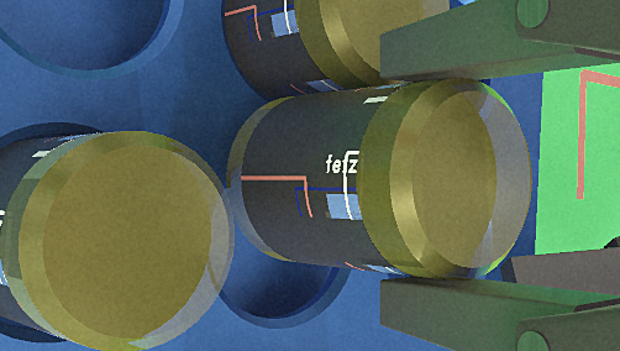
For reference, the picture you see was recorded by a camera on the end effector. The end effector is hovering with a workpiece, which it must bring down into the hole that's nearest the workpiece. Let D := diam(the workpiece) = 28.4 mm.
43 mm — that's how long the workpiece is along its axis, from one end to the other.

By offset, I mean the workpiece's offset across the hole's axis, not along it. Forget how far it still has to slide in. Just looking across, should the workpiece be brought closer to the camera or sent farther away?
farther away

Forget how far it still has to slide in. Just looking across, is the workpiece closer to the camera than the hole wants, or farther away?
closer

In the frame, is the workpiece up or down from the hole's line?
It's up from the line in the frame.
